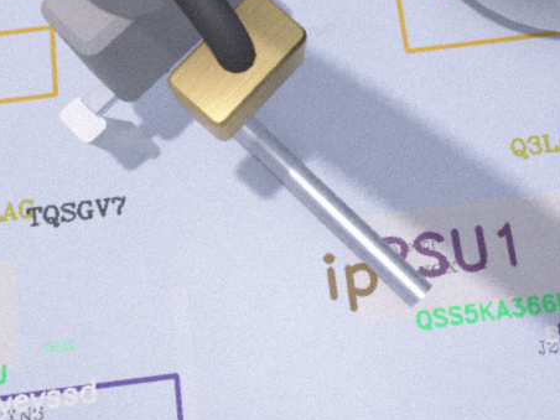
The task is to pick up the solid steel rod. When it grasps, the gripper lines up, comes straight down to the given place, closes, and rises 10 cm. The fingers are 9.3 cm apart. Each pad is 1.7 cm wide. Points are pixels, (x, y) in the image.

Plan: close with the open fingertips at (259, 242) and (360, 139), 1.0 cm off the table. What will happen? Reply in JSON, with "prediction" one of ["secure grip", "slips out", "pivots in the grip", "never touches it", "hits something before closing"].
{"prediction": "secure grip"}
